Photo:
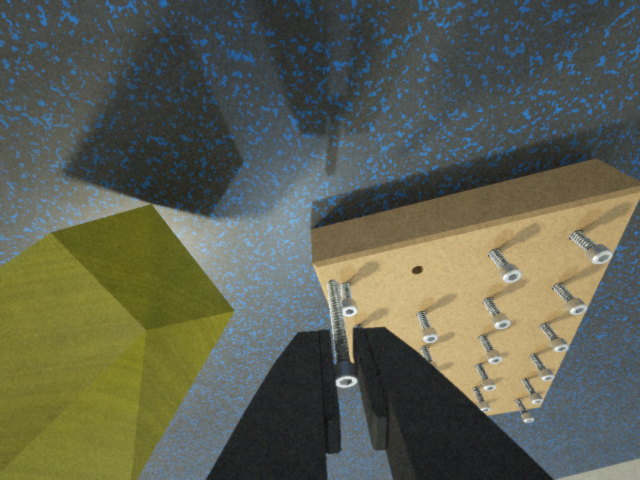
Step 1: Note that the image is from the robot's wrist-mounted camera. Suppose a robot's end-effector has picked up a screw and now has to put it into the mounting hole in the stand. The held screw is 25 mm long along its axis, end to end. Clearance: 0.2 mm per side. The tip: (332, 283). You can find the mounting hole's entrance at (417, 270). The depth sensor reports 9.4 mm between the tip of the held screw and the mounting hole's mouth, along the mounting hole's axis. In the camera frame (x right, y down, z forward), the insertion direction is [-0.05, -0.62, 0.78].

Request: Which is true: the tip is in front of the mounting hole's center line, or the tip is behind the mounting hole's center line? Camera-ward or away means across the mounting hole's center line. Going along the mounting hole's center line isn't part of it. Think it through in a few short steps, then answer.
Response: Tip at (332, 283), mounting hole at (417, 270)
Gap along the axis ≈ 9.4 mm
Pushed straight in, it lands at (329, 258)
Its miss has a component of 34.3 px toward the viewer
Scale that way ≈ 2.5 px/mm
Offset = 34.3 / 2.5 = 13.7 mm
Answer: in front
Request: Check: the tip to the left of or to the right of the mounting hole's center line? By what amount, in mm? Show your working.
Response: Tip at (332, 283), mounting hole at (417, 270)
Gap along the axis ≈ 9.4 mm
Pushed straight in, it lands at (329, 258)
Its miss has a component of 80.9 px to the left
Scale that way ≈ 3.56 px/mm
Offset = 80.9 / 3.56 = 22.7 mm
Answer: 22.7 mm left
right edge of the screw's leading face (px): (338, 281)
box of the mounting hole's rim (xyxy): [411, 265, 423, 274]
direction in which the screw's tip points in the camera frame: [-0.06, -0.61, 0.79]
